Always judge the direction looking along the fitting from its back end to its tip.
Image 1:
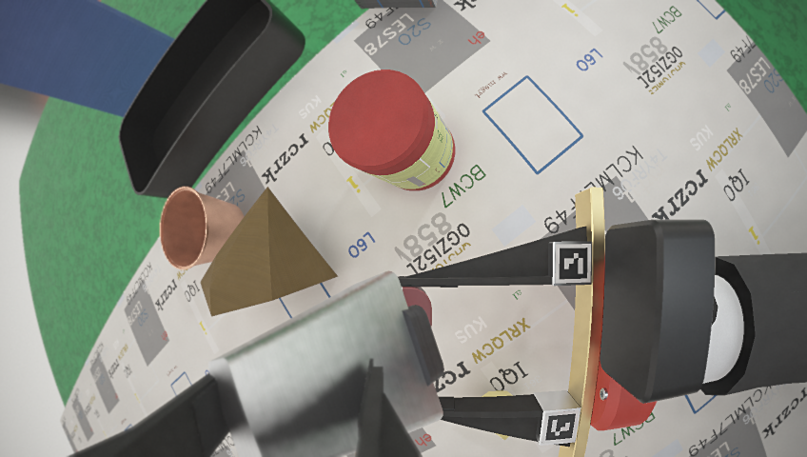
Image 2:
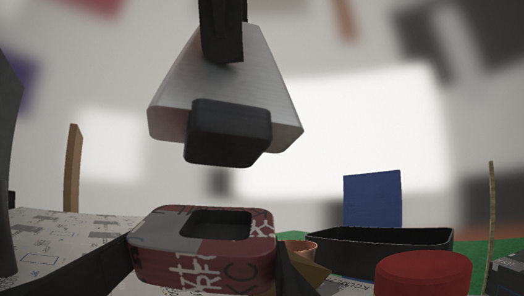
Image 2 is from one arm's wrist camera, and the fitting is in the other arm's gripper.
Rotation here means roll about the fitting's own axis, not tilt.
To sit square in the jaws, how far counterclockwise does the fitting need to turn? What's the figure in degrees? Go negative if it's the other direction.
-22
